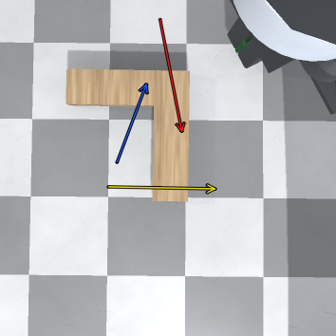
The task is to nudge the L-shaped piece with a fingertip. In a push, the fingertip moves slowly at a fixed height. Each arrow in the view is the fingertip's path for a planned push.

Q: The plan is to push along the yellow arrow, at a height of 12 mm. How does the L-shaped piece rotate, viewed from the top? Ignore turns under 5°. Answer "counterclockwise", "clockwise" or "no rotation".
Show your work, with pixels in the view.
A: The push goes from (108, 186) to (214, 188).
In the view, it goes mostly right.
The center of mass is at (146, 116).
The push's line passes below the center of mass.
Pushing right, below the center of mass, turns it counterclockwise.
Answer: counterclockwise
